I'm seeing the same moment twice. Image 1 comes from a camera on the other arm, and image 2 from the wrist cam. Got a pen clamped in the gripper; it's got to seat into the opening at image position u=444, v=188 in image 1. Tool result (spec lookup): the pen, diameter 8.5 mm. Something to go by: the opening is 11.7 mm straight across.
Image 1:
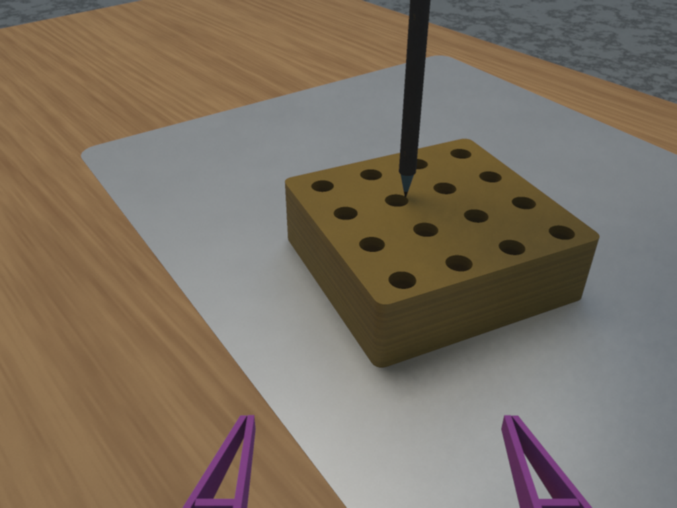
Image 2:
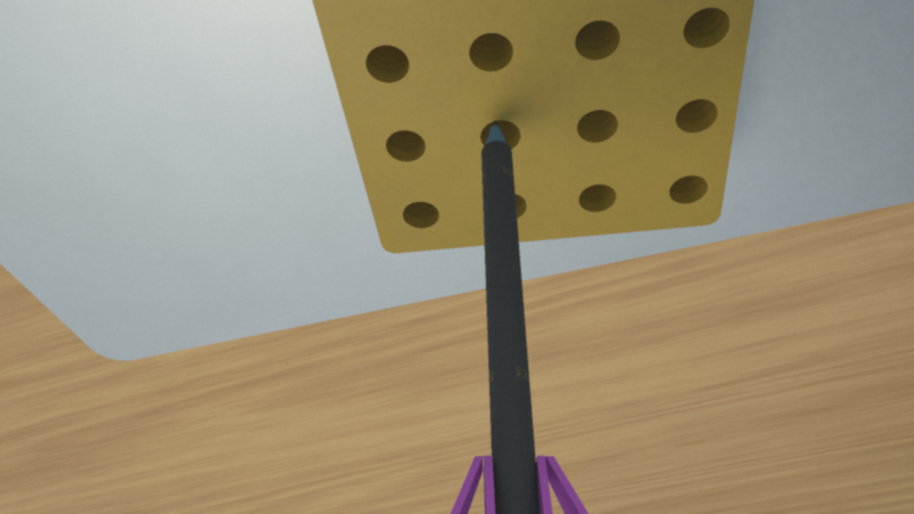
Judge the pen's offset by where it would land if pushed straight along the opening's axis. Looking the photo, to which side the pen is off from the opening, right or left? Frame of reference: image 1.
Left
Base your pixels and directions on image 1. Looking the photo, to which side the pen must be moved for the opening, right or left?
Right
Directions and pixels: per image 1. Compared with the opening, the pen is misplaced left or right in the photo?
Left
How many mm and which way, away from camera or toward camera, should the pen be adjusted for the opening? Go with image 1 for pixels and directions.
11.4 mm away from the camera.
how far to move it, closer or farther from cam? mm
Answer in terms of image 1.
farther, 11.4 mm
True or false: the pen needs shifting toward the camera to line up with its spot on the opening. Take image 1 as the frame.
False
